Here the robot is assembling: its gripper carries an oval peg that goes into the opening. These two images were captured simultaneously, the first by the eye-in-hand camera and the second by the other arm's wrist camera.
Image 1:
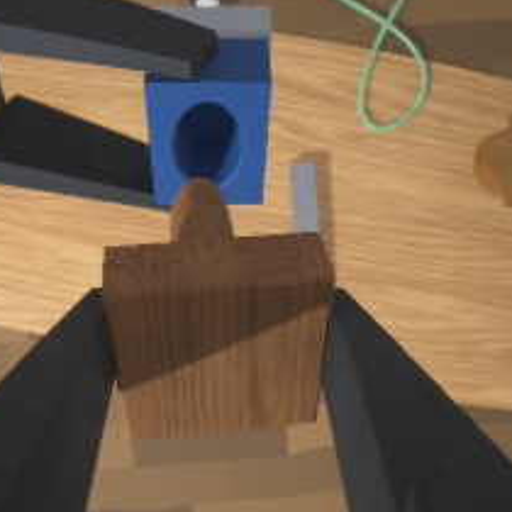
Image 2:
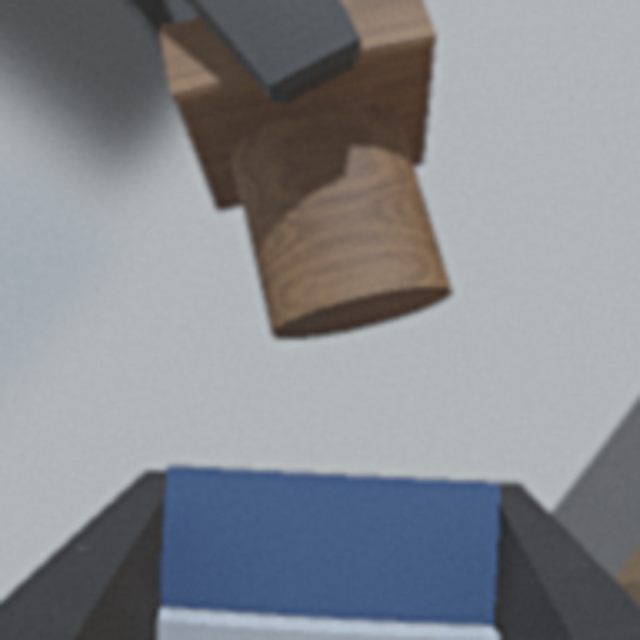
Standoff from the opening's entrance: 29.3 mm
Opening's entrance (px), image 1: [208, 148]
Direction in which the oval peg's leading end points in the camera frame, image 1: [-0.11, -0.57, 0.81]
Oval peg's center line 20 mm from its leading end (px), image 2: [336, 215]
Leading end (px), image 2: [362, 313]
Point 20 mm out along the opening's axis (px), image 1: [207, 196]
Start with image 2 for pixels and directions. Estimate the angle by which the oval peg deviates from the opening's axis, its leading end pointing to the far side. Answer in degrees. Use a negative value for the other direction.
-7
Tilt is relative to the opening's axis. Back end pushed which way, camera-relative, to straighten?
Toward the camera.
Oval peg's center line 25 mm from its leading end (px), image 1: [208, 282]
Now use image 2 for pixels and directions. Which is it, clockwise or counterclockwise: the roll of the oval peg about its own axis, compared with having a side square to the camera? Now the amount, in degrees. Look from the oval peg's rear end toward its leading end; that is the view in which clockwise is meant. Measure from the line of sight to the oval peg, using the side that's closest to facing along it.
Counterclockwise, 4 deg
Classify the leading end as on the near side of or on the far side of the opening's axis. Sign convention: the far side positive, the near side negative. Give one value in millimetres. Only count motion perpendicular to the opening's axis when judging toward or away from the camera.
-2.2
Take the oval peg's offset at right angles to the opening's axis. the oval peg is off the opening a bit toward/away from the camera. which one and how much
toward, 2.2 mm
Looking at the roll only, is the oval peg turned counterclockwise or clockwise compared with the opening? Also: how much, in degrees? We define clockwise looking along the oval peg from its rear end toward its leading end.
0 deg
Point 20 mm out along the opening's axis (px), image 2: [342, 366]
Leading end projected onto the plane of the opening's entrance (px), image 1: [201, 156]
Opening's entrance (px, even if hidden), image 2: [336, 478]
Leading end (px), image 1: [199, 228]
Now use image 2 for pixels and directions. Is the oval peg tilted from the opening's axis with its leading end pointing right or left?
Right
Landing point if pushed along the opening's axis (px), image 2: [354, 479]
